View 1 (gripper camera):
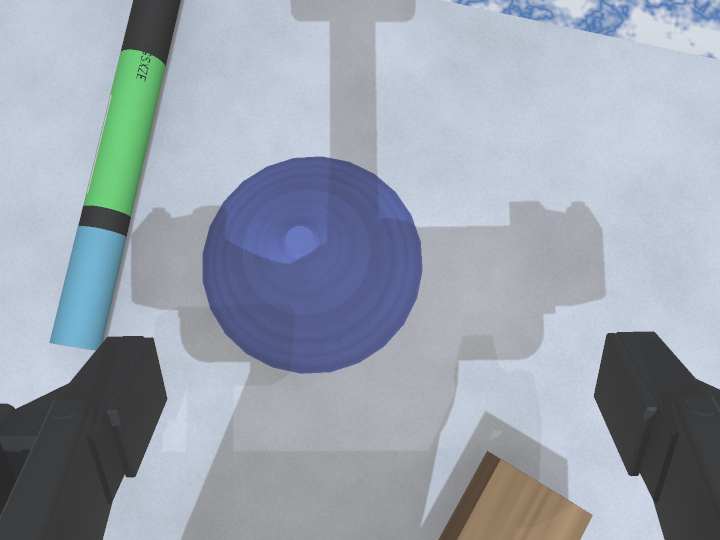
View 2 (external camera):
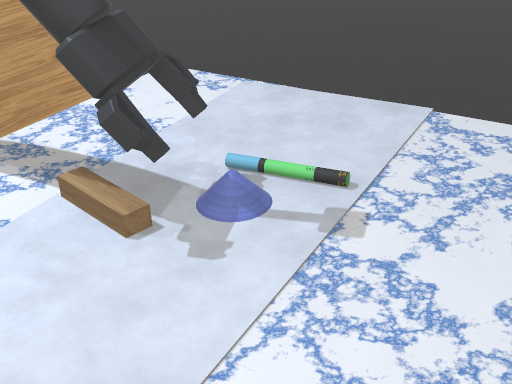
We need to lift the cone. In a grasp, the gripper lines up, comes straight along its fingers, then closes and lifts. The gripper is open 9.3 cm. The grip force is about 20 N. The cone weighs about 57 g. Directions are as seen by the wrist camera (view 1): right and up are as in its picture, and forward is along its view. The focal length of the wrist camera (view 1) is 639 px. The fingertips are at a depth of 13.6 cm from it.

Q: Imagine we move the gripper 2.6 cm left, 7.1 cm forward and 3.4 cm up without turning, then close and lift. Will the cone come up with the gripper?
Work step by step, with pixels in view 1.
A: Open fingertips: (149, 229) and (435, 225)
Their height above the table: 2.1 cm
Way in: clear.
The fingers overlap it by 1.9 cm from their tips.
They meet a corner or a slope.
That's too steep for friction to hold.
Answer: No
